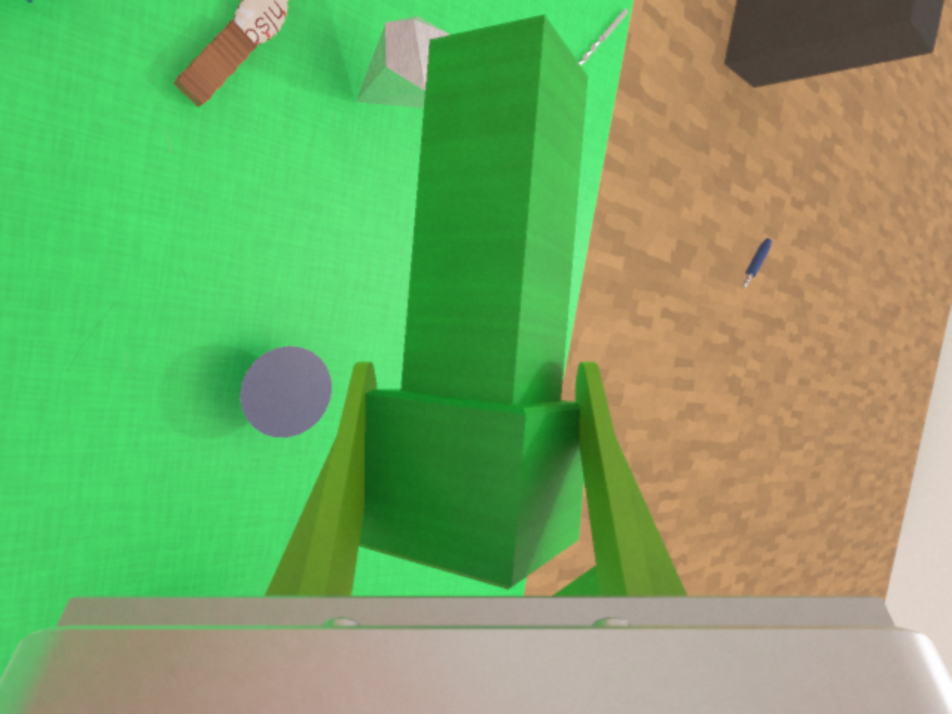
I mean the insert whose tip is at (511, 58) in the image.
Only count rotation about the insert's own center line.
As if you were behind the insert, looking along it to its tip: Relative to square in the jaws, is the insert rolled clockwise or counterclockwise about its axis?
Counterclockwise
